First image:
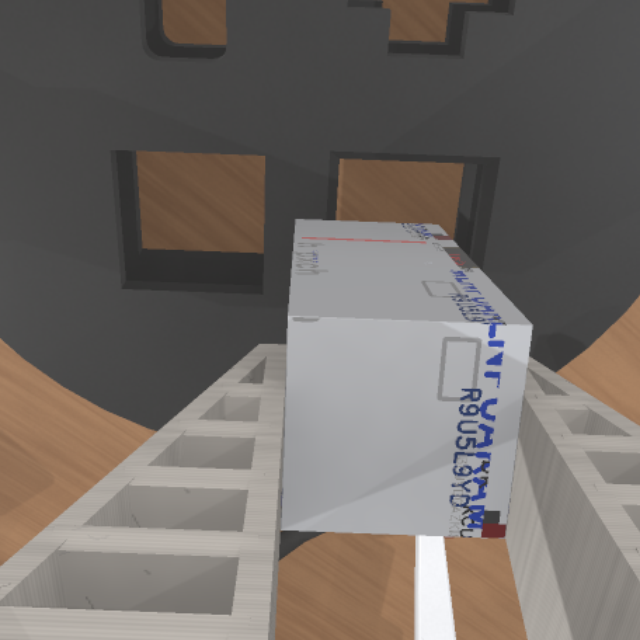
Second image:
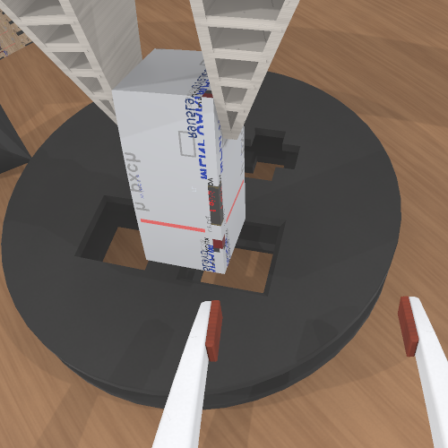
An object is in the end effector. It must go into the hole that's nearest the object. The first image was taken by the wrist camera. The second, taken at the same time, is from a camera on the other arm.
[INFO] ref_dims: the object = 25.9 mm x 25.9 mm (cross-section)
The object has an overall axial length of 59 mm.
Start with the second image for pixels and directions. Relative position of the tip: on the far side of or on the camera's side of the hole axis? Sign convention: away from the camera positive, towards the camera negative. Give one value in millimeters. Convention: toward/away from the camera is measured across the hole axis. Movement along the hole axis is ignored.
-2.0
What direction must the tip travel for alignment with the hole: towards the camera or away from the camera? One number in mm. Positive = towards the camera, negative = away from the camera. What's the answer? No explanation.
-2.0
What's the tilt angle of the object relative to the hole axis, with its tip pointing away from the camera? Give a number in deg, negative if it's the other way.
-10
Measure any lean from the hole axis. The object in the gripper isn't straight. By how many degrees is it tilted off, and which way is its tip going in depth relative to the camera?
10°, tip toward the camera
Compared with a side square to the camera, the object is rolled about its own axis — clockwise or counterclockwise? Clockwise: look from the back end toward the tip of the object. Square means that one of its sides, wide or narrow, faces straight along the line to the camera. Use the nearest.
clockwise
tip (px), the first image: (362, 290)
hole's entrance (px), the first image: (406, 233)
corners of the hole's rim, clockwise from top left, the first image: (339, 161), (488, 167), (467, 299), (331, 294)
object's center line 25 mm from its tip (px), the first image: (374, 333)
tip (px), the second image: (197, 238)
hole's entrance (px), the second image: (232, 248)
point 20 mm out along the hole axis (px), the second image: (227, 213)
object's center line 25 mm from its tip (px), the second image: (190, 177)
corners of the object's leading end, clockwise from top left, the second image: (174, 207), (245, 218), (224, 274), (146, 259)
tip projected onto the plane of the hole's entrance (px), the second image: (203, 259)
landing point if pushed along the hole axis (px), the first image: (358, 261)
